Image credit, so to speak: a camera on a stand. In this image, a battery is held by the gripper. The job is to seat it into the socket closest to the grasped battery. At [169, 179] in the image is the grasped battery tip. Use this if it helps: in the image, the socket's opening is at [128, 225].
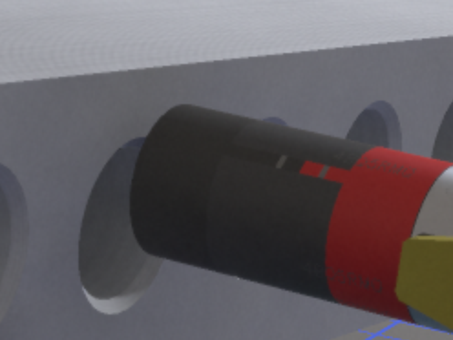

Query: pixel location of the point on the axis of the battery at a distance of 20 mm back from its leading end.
[318, 215]

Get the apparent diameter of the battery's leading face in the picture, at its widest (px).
155

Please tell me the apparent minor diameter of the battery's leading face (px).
75

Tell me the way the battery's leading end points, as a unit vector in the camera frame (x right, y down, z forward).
[-0.86, -0.22, 0.47]

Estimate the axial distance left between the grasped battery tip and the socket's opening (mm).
4.6

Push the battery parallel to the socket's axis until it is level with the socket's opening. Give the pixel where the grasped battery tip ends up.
[136, 171]

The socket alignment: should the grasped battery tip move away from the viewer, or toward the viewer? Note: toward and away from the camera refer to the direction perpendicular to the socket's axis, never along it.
Away

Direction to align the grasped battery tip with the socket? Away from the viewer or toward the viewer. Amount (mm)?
1.4 mm away
